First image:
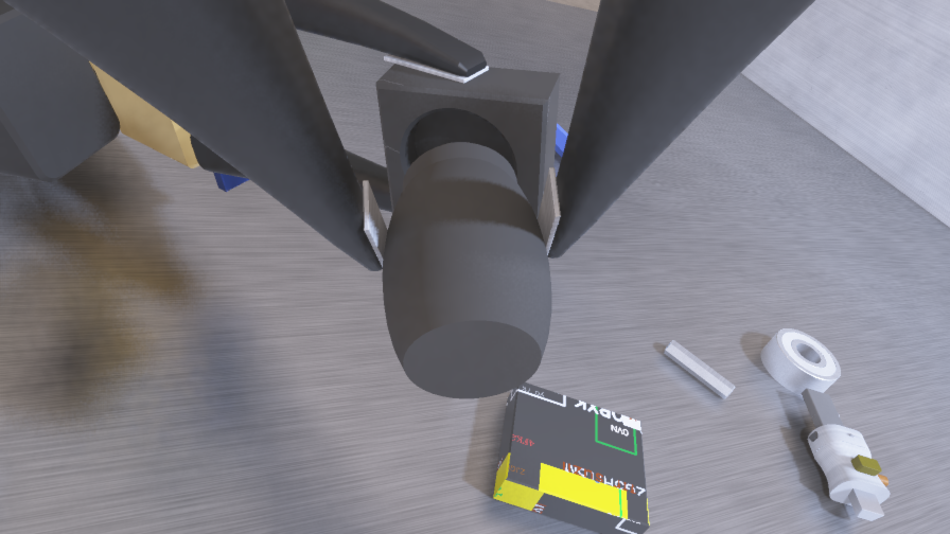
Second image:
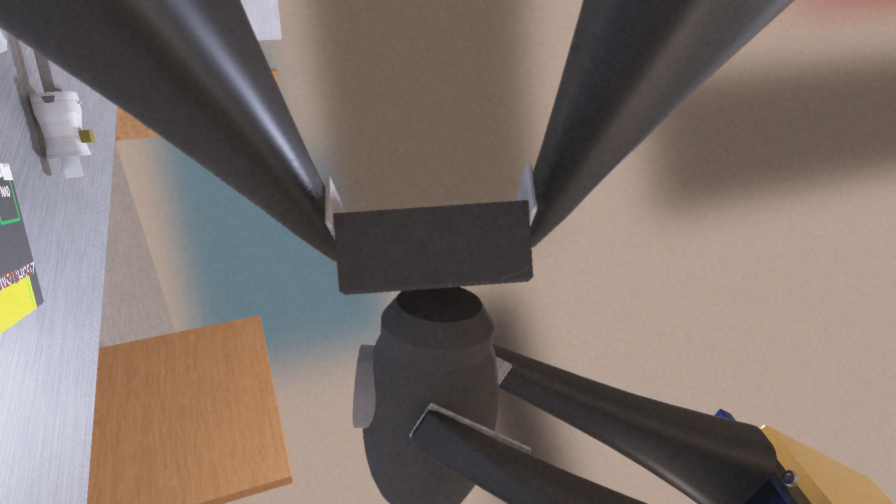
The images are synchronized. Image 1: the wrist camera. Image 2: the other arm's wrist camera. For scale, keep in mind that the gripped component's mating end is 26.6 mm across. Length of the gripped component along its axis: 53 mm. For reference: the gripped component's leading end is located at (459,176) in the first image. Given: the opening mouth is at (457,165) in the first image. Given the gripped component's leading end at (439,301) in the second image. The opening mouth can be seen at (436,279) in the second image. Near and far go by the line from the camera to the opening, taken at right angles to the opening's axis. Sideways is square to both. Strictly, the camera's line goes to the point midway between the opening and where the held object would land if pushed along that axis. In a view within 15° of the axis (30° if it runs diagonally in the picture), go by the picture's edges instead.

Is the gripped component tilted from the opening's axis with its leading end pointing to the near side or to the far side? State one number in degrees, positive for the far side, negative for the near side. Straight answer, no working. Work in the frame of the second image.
-19
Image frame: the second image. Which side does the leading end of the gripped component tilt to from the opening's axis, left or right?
Right
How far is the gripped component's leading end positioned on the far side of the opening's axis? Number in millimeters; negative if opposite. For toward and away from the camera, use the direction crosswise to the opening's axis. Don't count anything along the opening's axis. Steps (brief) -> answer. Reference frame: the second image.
The second image: leading end at (439,301), opening at (436,279)
The first image: leading end at (459,176), opening at (457,165)
Let g be the gap along the axis, d the offset away from the second image's camera, and s the offset to the right in the second image
s ≈ 0.4 mm
In the second image it looks 5.1 mm out along the axis: 1.0 g - 0.1 d = 5.1
In the first image it looks 1.7 mm across the axis (right is positive): 0.87 d - 0.48 s = 1.7
Solving: g = 5.3 mm, d = 2.2 mm
Answer: +2.2
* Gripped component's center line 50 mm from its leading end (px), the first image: (471,350)
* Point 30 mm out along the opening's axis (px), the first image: (414,236)
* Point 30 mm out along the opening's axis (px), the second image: (445,408)
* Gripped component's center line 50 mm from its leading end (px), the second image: (424,470)
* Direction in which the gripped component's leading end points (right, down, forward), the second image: [0.09, -0.92, -0.37]
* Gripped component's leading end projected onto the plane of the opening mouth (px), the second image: (437,278)
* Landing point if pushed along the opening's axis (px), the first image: (465,165)
